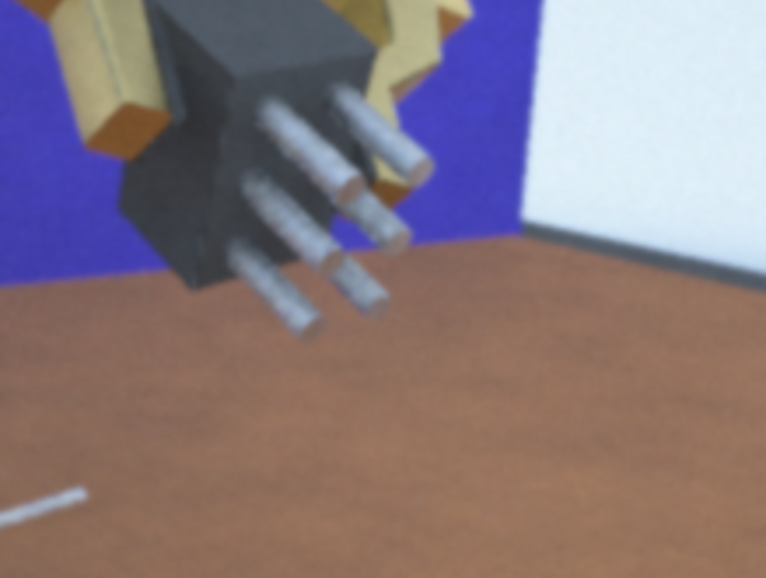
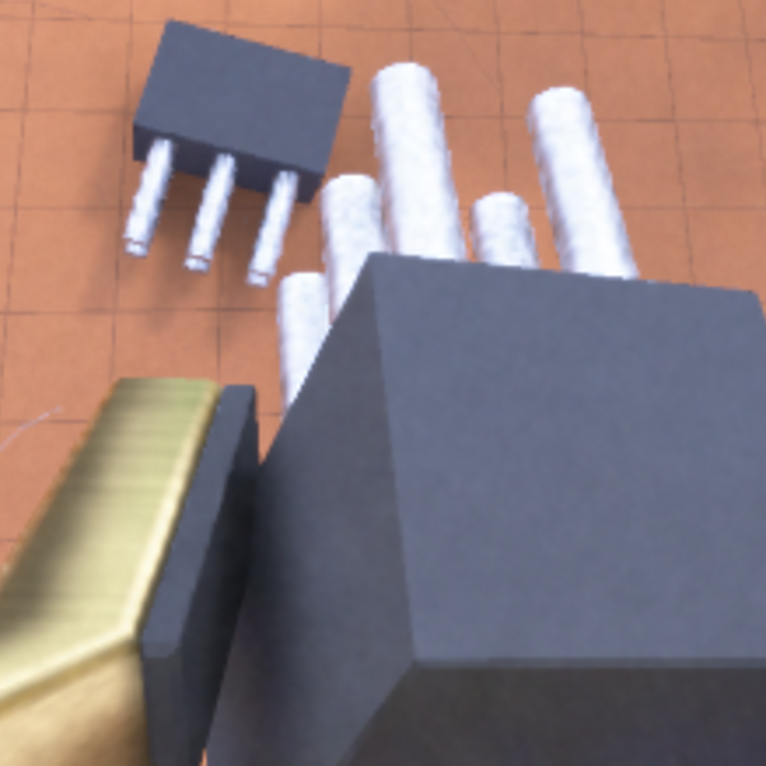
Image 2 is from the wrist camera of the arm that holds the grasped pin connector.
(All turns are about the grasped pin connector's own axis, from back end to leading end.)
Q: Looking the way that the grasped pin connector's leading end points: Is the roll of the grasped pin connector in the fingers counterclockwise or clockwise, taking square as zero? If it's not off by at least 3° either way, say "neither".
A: clockwise
